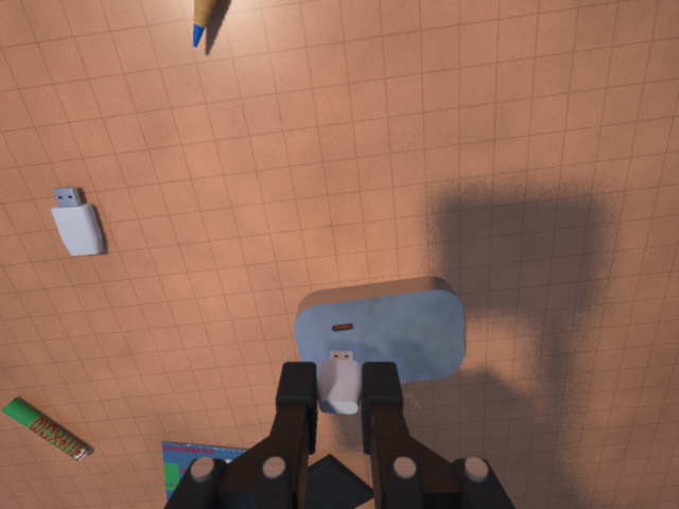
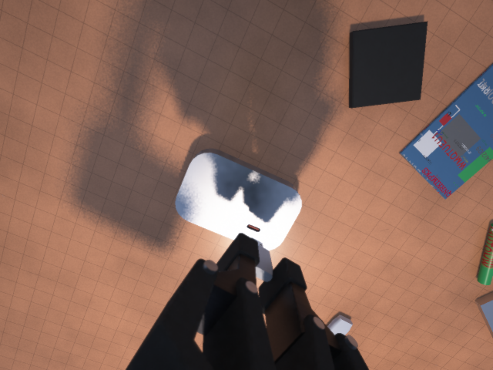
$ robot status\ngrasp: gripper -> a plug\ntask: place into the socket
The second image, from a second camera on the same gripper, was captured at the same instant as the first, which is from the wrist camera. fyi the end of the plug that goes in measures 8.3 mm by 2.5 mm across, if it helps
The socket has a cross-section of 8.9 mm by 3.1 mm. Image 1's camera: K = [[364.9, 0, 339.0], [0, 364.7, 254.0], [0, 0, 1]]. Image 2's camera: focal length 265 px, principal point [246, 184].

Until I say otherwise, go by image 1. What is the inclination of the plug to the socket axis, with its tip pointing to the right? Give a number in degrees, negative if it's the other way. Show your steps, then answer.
Tip at [341, 353]
20 mm back along its center line: [339, 393]
If it were straight, that would be at [341, 393]
The difference has a component of 2.6 px to the left
At about 3.18 px/mm, that's 2.6 / 3.18 = 0.8 mm
Its back end leans asin(0.8 / 20) = 2° that way, so its tip points to the right
Final answer: +2

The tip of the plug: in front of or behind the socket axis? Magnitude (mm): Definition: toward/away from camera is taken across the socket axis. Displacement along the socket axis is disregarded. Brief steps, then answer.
Image 1: tip at [341, 353], socket at [342, 327]
Image 2: tip at [256, 241], socket at [253, 228]
Let g be the gap along the axis, d the offset away from image 1's camera, and s the offset to the right in image 1
s ≈ -0.5 mm
In image 1 it looks 9.3 mm out along the axis: 0.56 g + 0.83 d = 9.3
In image 2 it looks 7.1 mm out along the axis: 0.47 g - 0.7 d - 0.54 s = 7.1
Solving: g = 15.6 mm, d = 0.7 mm
Final answer: 0.7 mm behind

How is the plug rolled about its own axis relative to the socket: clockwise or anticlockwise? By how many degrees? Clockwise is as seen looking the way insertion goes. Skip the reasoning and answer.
8° clockwise
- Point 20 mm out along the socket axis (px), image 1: [343, 359]
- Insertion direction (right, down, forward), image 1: [0.00, -0.39, 0.92]
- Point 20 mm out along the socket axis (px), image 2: [255, 246]
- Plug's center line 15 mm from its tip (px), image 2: [258, 258]
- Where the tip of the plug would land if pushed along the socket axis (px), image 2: [255, 227]
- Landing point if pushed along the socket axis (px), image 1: [341, 329]

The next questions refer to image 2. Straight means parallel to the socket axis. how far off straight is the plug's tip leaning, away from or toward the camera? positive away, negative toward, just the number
-2°

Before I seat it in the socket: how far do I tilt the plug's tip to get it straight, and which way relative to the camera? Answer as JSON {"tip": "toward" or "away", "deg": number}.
{"tip": "away", "deg": 2}
